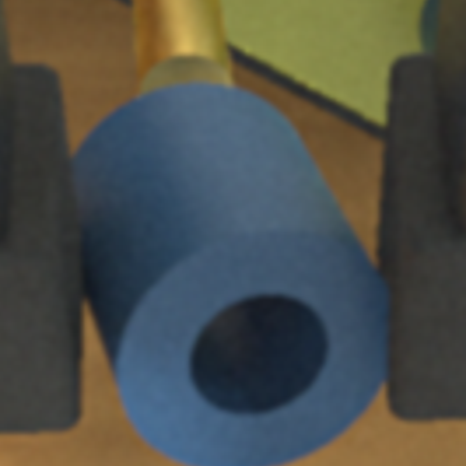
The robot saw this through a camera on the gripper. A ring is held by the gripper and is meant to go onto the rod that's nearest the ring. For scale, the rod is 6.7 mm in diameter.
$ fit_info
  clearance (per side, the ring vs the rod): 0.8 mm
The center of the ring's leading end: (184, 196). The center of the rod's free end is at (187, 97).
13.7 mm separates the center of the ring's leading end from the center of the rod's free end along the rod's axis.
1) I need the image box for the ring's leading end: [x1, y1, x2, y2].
[57, 80, 307, 306]

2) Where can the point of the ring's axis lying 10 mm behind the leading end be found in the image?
(222, 276)

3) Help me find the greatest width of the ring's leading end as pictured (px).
257

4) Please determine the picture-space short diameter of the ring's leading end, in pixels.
217

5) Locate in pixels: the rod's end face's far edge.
(191, 138)

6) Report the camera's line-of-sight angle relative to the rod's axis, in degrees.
28

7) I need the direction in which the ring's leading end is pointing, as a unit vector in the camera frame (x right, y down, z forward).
[-0.27, -0.52, 0.81]

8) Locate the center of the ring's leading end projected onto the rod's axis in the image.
(197, 196)

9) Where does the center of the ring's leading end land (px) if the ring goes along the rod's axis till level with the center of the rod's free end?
(174, 97)

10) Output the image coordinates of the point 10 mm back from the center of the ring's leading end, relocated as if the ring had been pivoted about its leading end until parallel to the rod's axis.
(193, 280)

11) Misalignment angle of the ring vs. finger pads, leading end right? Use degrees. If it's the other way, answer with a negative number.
-13

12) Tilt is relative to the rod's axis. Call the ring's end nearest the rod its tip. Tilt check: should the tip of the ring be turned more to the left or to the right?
right

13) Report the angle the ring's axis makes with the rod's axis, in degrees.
10
